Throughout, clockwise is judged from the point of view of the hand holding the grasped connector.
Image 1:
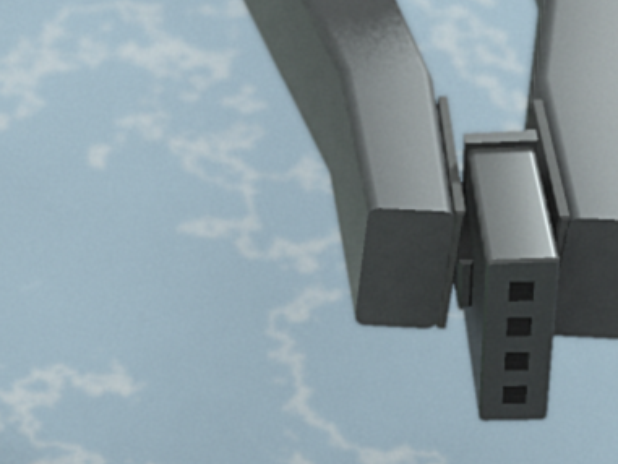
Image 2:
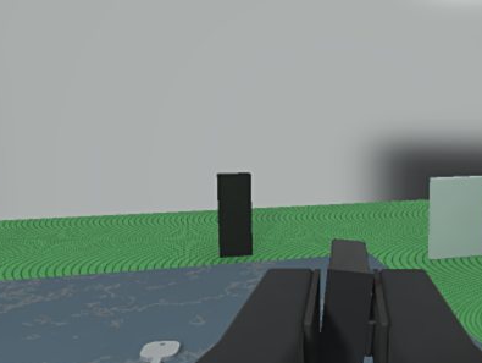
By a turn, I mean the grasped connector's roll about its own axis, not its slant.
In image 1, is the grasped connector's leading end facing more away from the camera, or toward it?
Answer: Toward

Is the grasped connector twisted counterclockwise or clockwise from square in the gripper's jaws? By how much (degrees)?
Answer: Clockwise, 6 degrees
